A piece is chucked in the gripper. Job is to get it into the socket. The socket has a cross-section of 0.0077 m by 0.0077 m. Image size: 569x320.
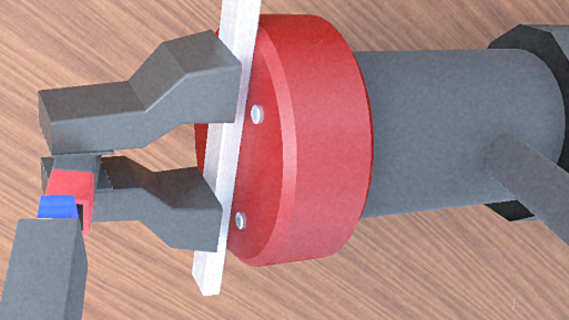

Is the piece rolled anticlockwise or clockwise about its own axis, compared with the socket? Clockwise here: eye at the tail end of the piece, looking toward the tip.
anticlockwise

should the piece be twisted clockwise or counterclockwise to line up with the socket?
clockwise

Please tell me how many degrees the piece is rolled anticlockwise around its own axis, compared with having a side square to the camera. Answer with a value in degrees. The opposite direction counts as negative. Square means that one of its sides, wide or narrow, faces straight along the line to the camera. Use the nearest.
15.1

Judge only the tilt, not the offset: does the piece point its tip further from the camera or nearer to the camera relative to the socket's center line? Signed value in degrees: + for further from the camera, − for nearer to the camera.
-10.0

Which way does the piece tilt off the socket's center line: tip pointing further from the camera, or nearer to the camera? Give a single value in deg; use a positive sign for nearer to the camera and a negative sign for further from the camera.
10.0

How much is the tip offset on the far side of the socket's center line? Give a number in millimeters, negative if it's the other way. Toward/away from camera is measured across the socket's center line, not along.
-6.5
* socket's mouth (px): (66, 216)
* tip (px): (60, 206)
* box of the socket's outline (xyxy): [49, 201, 83, 231]
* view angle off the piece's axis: 44.2 degrees
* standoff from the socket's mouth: 5.9 mm
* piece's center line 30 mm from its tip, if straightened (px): (40, 291)
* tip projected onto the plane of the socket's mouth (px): (63, 192)
